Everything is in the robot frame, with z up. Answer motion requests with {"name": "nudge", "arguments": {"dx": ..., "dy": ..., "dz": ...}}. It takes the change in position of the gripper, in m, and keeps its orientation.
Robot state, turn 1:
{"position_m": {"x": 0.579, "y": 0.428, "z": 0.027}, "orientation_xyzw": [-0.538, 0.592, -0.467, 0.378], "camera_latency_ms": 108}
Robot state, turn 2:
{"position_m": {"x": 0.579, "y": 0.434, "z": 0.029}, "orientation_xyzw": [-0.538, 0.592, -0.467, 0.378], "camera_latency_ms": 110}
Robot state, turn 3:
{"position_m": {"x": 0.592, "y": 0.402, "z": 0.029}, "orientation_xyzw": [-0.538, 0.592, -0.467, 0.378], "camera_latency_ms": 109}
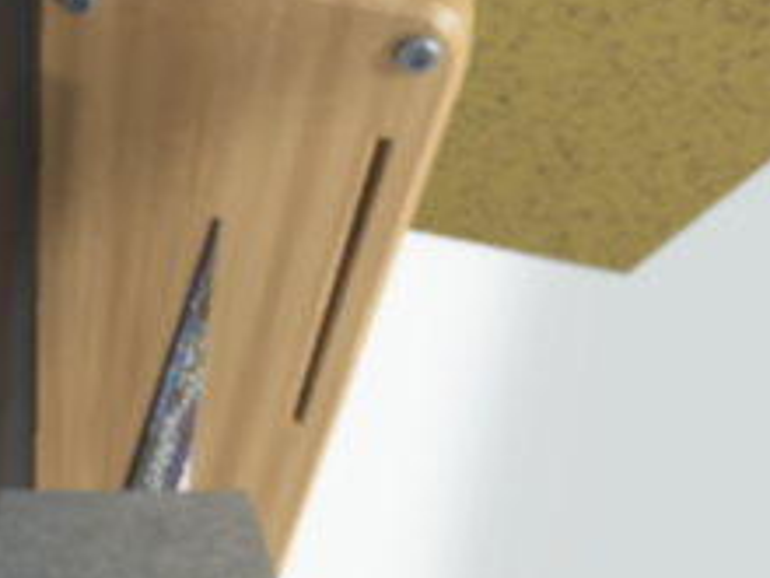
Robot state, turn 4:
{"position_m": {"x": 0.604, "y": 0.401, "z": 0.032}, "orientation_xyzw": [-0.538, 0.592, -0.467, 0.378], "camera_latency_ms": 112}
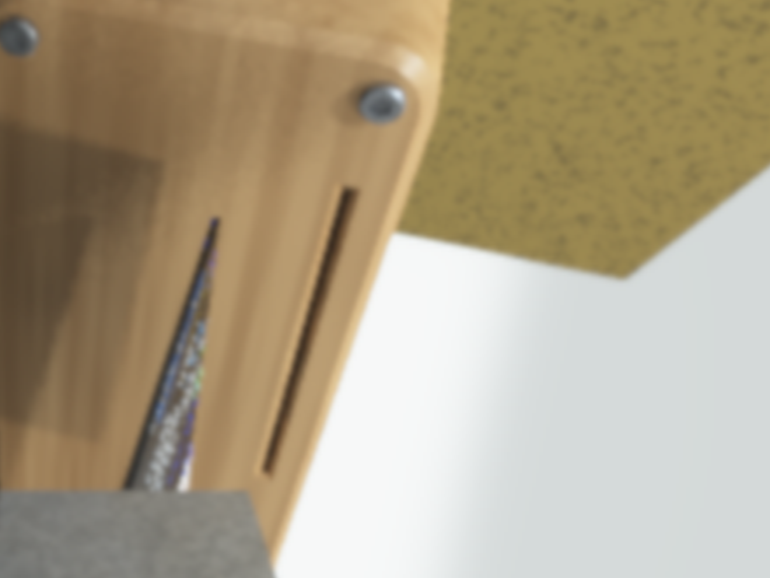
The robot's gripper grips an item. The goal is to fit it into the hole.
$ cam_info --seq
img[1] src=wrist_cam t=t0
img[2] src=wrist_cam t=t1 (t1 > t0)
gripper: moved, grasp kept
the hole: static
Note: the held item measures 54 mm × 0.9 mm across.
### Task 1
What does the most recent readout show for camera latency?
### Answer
112 ms
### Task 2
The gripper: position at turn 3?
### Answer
{"x": 0.592, "y": 0.402, "z": 0.029}
